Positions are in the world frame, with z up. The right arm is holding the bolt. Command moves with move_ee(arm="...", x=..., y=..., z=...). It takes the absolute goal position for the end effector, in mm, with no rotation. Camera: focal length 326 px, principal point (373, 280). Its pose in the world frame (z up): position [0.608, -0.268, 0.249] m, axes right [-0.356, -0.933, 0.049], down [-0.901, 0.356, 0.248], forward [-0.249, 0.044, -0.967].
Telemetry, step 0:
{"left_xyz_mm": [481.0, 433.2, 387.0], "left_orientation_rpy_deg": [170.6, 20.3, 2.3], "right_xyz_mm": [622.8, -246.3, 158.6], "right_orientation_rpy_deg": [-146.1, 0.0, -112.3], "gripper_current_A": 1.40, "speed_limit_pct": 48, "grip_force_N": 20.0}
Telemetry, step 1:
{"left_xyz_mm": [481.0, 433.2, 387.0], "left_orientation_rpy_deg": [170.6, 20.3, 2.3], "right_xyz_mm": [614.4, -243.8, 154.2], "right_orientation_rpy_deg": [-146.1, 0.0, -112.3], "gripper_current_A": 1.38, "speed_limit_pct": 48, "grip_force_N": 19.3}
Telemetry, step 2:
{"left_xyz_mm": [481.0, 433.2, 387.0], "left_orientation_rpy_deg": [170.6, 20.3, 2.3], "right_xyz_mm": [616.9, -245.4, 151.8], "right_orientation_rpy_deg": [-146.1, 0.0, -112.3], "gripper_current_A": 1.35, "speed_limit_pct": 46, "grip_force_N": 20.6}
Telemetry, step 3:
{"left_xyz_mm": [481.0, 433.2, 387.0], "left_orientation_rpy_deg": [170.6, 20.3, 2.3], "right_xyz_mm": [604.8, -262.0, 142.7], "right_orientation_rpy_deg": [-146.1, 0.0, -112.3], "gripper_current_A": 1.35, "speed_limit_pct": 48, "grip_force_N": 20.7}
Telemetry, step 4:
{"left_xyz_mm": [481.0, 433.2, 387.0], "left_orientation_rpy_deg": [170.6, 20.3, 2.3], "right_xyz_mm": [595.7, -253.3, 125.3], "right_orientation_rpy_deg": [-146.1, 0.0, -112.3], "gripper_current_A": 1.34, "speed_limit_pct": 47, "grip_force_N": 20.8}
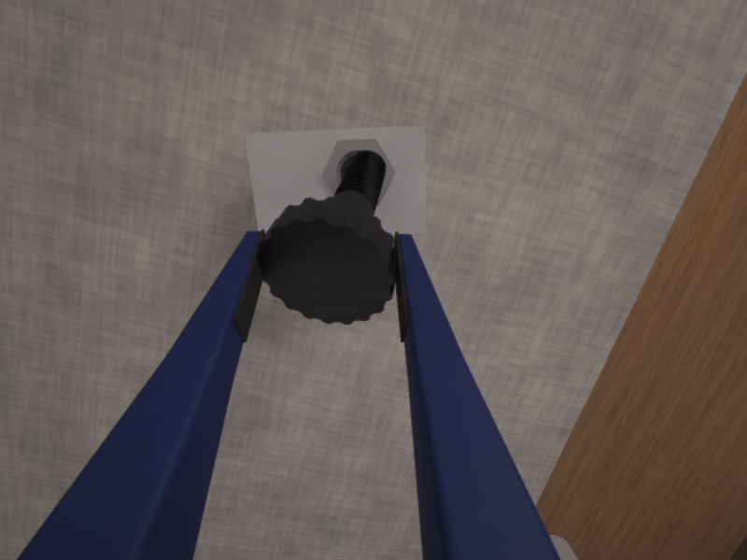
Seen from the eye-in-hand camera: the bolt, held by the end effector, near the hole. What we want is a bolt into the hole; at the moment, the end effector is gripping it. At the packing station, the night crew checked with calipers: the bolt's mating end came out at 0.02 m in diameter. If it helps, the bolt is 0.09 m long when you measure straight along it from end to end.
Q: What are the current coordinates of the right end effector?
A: [595.7, -253.3, 125.3]
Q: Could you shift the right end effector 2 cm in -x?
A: move_ee(arm="right", x=575.7, y=-253.3, z=125.3)
